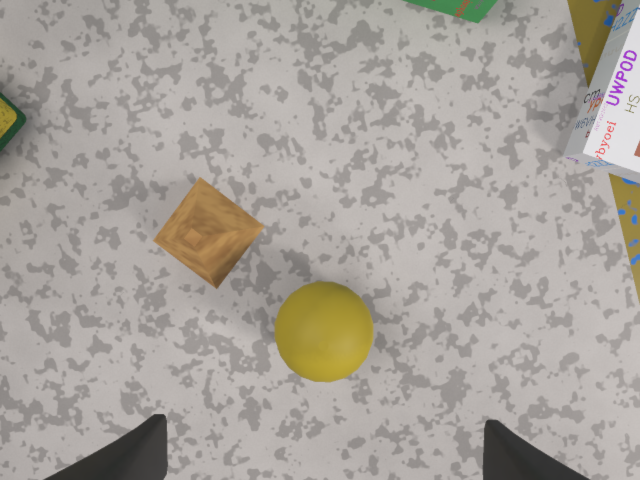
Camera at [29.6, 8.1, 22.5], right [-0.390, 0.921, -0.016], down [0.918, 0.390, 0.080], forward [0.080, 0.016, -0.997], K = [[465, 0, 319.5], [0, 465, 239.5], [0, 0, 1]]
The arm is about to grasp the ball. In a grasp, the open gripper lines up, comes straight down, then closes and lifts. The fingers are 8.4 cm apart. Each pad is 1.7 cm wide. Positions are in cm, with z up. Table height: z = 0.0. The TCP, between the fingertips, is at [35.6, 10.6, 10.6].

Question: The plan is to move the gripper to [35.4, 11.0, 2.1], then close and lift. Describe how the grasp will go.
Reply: It's held firmly, and lifts cleanly.

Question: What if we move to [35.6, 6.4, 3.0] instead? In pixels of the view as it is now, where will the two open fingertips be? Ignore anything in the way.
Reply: [137, 314] and [332, 317]
